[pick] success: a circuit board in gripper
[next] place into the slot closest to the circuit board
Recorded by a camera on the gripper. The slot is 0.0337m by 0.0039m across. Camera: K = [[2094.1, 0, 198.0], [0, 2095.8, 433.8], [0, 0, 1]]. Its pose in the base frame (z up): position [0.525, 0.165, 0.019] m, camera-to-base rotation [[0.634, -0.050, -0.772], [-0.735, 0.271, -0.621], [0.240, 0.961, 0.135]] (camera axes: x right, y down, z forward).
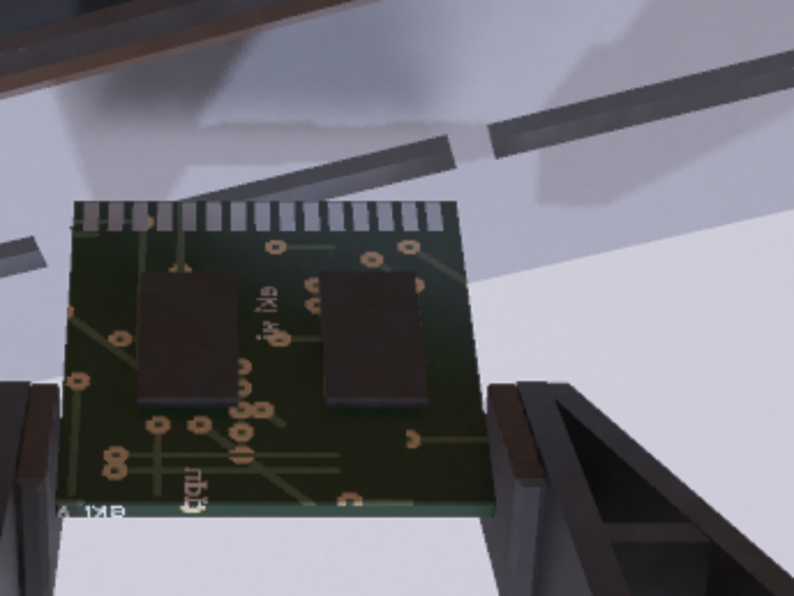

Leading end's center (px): [265, 206]
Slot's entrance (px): [260, 198]
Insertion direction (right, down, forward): [0.00, -0.72, 0.69]
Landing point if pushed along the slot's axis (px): [263, 158]
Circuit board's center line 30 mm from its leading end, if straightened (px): [274, 473]

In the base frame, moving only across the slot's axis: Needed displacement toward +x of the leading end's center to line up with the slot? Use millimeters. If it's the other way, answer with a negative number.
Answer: -2.7

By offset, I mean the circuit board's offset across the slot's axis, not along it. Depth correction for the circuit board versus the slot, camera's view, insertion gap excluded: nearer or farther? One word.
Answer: farther

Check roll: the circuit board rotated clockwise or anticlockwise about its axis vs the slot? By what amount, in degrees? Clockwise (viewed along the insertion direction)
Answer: Clockwise, 17°

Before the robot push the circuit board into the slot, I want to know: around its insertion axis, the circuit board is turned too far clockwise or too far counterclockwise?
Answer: Too far clockwise

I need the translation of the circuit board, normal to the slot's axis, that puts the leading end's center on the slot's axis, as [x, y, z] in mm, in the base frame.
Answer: [-2.7, -1.0, 3.2]

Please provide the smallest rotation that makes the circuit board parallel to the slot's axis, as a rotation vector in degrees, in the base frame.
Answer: [0, 0, 0]
